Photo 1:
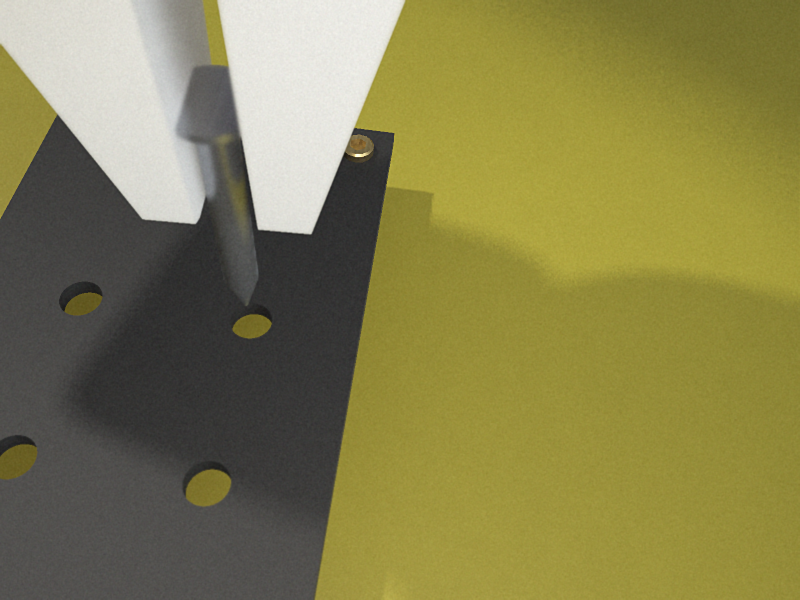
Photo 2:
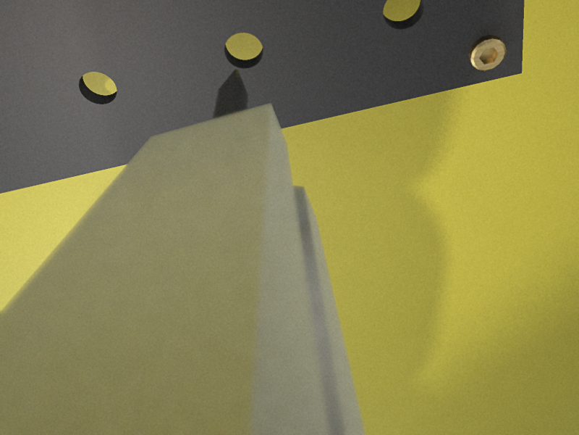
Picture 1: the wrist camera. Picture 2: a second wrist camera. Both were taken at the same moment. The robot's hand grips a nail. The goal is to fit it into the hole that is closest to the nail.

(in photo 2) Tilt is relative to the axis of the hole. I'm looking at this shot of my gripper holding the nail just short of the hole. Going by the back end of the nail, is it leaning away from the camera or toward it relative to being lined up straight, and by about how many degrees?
Away from the camera, 2°

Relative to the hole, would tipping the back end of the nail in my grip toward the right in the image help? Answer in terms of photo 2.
Yes

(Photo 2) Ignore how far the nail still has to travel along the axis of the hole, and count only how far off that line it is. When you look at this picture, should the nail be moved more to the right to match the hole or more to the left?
right

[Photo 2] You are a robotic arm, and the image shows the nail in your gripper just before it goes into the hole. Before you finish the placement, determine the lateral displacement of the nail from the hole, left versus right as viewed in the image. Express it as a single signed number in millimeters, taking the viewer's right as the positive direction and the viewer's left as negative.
-0.9 mm

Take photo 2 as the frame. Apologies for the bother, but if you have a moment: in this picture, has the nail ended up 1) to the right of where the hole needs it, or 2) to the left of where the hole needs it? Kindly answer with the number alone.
2
